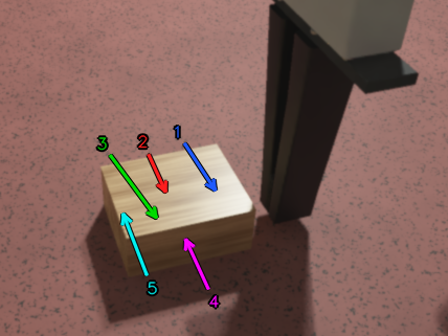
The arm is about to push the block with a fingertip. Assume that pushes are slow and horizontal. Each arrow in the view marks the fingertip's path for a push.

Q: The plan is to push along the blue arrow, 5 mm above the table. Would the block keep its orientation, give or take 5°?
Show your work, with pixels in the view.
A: The push goes from (185, 144) to (214, 189).
In the view, it goes mostly down.
The center of mass is at (174, 207). Projected to the push's height, it's at (174, 219).
The push's line passes right of the center of mass.
Pushing down, right of the center of mass, turns it clockwise.
Answer: No
